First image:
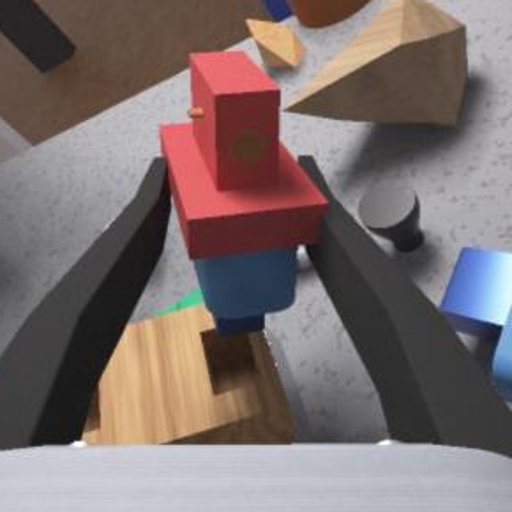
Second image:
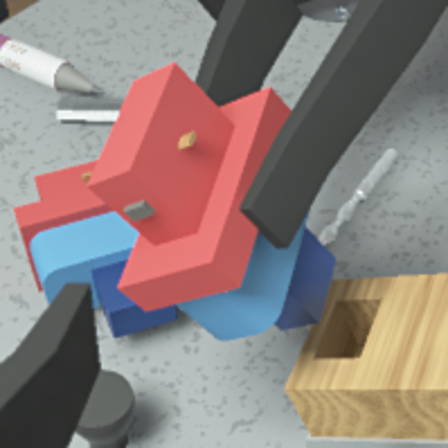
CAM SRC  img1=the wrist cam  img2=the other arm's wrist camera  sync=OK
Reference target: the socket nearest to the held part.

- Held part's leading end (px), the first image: x=232, y=310
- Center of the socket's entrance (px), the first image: x=229, y=355
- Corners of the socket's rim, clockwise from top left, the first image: x=199, y=332, x=243, y=319, x=262, y=381, x=213, y=396
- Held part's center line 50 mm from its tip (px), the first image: x=231, y=161
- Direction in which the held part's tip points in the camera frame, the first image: [0.01, 0.90, 0.44]
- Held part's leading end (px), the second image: x=310, y=295
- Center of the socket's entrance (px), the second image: x=348, y=328
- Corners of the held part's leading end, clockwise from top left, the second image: x=300, y=270, x=336, y=261, x=320, y=322, x=283, y=330
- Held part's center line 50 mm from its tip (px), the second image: x=198, y=187
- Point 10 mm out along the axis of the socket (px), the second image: x=336, y=304
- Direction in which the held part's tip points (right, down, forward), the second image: [0.57, 0.54, 0.61]
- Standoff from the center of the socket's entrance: 17.0 mm
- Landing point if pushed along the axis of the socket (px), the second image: x=330, y=336
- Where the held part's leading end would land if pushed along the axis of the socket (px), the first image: x=242, y=343
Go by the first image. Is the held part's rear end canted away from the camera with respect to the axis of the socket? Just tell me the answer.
Yes
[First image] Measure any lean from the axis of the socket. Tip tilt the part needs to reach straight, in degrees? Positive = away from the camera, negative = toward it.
+9.9°
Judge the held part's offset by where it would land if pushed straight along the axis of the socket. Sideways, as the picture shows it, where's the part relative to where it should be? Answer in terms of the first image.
Too far right
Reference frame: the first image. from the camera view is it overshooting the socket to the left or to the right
to the right
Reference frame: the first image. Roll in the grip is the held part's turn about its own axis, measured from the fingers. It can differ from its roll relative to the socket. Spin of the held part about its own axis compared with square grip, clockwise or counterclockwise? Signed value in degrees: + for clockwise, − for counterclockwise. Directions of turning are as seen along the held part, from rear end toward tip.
-12.4
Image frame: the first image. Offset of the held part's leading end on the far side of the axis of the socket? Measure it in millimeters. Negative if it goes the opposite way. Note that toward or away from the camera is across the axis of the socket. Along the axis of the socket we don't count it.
2.9
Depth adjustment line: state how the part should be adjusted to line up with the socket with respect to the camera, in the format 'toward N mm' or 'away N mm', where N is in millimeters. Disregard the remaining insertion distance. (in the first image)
toward 2.9 mm
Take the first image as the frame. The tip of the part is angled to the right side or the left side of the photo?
It is angled to the left side.
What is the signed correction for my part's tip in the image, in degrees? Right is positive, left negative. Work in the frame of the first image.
11.8°
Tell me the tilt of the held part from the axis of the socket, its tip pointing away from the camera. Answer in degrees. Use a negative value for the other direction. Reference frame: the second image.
1.2
